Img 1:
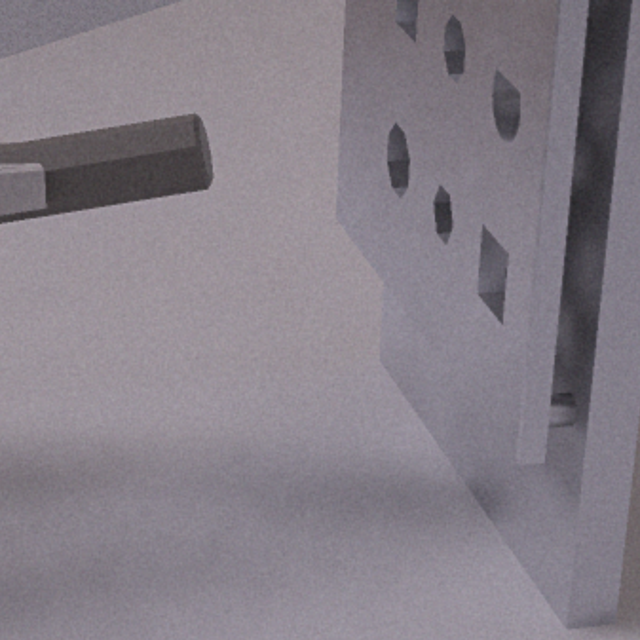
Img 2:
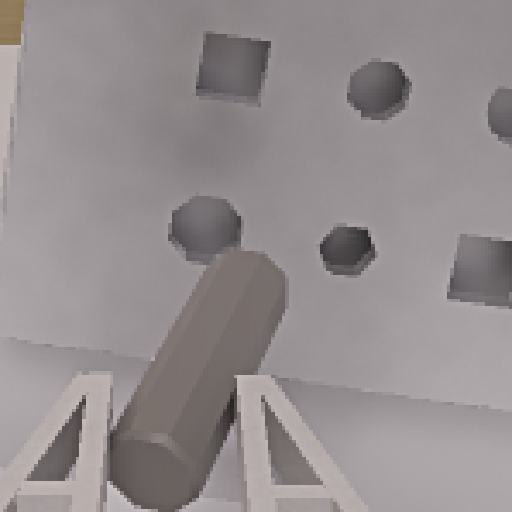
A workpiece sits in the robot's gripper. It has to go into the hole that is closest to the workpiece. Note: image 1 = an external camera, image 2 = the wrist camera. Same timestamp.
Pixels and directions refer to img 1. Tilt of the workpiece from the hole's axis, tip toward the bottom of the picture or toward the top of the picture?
up
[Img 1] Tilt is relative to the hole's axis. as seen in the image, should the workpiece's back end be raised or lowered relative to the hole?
it should be raised.
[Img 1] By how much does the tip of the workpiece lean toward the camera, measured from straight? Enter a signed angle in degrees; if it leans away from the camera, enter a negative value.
21°
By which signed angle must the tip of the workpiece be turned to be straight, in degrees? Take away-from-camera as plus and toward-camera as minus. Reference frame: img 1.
+21°
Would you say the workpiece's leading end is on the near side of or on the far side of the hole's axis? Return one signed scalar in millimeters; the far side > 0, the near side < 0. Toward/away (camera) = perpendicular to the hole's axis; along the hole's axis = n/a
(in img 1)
-6.0
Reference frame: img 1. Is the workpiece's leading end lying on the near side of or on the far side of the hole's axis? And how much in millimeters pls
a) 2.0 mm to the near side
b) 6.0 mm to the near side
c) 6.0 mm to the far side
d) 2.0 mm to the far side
b
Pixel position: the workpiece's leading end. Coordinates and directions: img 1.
(206, 150)
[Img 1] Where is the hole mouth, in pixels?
(398, 160)
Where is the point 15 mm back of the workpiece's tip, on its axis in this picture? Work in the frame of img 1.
(111, 166)
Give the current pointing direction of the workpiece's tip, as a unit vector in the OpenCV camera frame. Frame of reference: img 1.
[0.99, -0.16, -0.04]
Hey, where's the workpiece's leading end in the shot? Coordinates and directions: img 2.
(248, 282)
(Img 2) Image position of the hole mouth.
(205, 230)
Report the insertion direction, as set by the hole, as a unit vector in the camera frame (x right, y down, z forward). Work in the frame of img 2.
[0.03, -0.27, 0.96]
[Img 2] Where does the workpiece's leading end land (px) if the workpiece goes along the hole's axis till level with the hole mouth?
(238, 202)
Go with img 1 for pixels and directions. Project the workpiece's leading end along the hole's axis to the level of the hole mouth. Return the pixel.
(408, 138)
